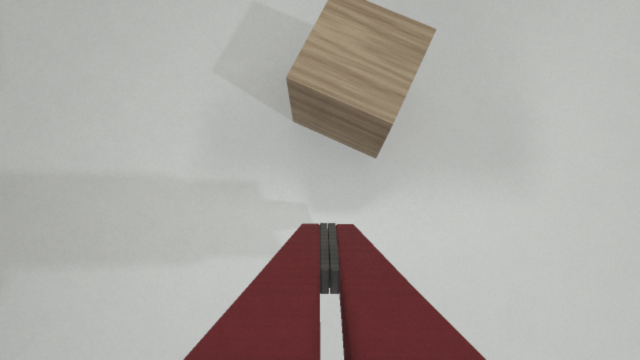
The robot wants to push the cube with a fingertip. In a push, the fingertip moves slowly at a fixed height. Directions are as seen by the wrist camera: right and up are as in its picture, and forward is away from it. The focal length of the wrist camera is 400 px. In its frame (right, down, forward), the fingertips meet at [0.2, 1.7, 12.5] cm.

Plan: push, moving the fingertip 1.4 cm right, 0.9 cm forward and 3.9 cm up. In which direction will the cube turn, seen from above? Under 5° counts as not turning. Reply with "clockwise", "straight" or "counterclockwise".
counterclockwise
